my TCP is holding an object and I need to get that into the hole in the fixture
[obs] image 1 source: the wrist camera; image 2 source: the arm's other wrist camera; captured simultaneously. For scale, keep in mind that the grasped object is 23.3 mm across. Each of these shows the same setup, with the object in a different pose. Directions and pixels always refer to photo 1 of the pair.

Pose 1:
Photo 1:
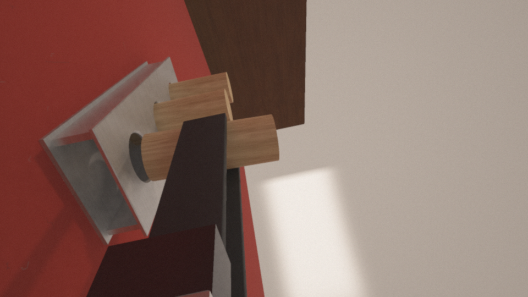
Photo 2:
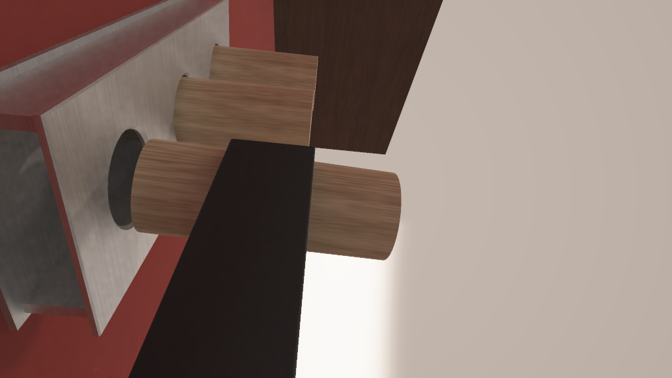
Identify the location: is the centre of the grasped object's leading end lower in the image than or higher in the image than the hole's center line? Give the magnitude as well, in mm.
lower, 1.2 mm

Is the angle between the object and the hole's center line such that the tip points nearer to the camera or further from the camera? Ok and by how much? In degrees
nearer, 4 deg

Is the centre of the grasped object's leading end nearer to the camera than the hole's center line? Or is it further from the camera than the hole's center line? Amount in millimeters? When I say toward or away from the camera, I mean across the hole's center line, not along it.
nearer, 2.0 mm
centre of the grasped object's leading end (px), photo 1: (150, 157)
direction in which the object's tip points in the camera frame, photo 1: [-0.98, 0.16, -0.07]

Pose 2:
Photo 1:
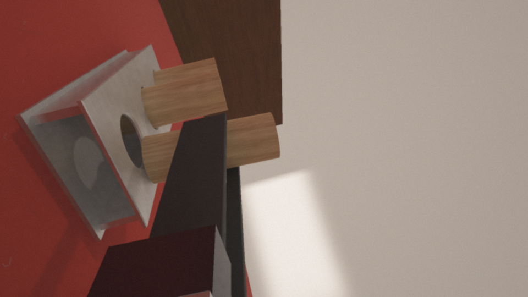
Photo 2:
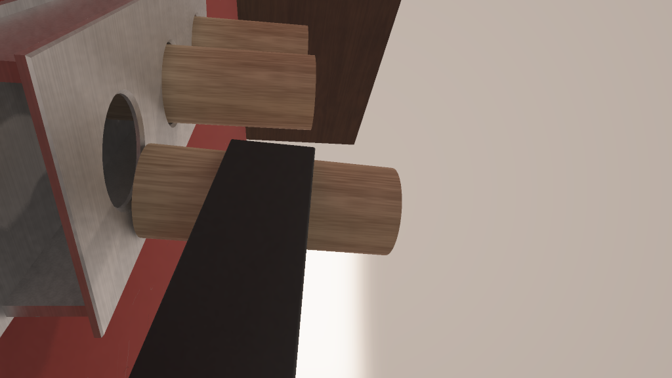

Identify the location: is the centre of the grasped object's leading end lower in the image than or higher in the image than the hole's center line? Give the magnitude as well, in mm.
lower, 10.3 mm

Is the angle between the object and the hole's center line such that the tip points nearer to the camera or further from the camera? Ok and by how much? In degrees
nearer, 1 deg

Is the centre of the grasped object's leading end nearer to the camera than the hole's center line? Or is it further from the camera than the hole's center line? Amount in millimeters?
further, 11.4 mm
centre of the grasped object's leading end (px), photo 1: (150, 159)
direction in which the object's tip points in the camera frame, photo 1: [-0.98, 0.20, -0.10]
